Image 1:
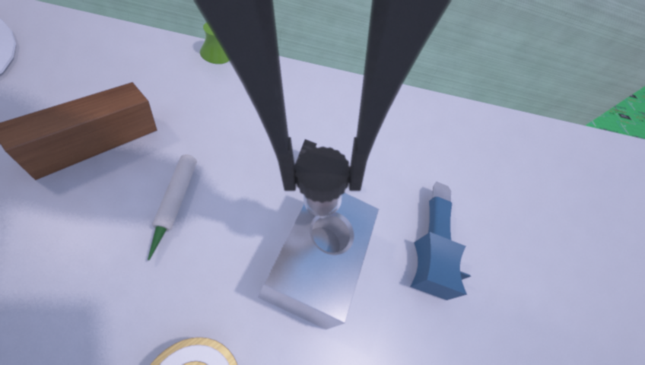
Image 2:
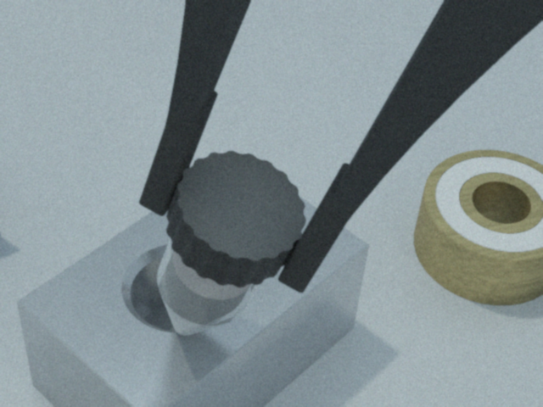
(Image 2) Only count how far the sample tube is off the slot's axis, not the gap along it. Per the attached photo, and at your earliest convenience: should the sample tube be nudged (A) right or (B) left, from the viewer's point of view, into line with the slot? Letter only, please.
B
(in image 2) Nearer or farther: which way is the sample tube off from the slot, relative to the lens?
Nearer
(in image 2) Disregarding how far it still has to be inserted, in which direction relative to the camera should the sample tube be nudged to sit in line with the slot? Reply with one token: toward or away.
away
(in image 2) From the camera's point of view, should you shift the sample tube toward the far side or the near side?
The far side
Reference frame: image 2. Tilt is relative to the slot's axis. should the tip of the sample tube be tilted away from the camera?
no
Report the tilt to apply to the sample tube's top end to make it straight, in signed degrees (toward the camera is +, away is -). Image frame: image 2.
-8°
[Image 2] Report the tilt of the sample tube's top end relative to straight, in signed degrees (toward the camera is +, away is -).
+8°
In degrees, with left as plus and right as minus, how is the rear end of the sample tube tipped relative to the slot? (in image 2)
-14°
